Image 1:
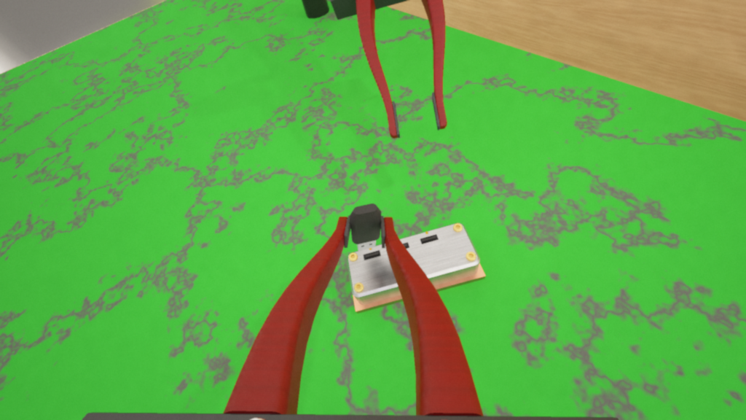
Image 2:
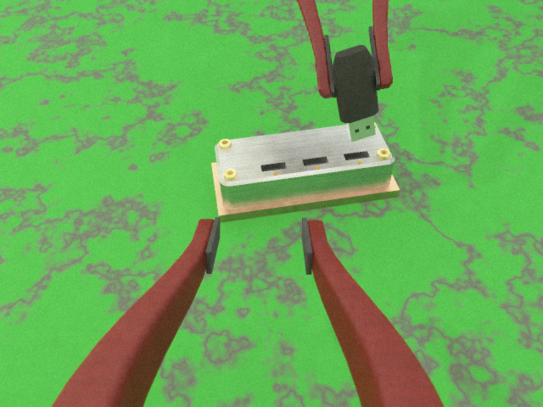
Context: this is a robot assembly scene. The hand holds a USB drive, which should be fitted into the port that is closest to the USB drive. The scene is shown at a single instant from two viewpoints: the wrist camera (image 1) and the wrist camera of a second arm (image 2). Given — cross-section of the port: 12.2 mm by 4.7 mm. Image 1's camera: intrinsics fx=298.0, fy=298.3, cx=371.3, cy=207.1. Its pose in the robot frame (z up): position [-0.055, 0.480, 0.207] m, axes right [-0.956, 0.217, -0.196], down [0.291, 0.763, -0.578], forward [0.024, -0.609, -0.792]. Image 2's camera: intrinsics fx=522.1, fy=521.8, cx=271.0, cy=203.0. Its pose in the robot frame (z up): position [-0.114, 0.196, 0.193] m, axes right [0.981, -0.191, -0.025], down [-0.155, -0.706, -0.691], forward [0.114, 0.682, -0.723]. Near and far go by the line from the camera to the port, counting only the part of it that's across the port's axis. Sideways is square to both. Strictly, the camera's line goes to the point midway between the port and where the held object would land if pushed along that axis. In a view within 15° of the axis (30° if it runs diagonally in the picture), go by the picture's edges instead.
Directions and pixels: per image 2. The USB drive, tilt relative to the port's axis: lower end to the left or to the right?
right

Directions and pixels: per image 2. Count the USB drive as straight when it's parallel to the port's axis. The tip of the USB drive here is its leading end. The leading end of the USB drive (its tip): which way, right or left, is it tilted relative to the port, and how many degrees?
Right, 12°

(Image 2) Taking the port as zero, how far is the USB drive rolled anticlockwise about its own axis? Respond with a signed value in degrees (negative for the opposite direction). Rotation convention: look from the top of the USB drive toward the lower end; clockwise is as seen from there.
3

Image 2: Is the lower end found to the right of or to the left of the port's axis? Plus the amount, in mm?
right, 1.5 mm

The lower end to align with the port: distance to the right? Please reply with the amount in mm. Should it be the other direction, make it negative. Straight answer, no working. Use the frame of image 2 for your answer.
-1.5

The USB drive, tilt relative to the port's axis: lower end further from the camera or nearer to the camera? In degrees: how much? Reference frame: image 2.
0°

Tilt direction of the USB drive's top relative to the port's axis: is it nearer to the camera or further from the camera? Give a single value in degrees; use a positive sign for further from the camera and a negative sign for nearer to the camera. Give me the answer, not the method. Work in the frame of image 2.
0

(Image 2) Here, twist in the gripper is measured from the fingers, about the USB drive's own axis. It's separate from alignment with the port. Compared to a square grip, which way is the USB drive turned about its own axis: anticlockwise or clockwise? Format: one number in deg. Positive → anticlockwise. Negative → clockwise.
15
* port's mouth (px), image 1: (371, 255)
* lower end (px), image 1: (366, 246)
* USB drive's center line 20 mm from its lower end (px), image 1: (365, 231)
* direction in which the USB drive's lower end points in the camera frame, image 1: [-0.01, 0.56, 0.83]
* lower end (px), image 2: (362, 136)
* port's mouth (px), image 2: (356, 155)
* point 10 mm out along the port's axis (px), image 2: (358, 139)
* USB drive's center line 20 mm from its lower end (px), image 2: (357, 100)
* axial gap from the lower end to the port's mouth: 12.6 mm
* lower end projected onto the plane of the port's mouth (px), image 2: (359, 156)
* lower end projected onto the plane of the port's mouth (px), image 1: (369, 254)
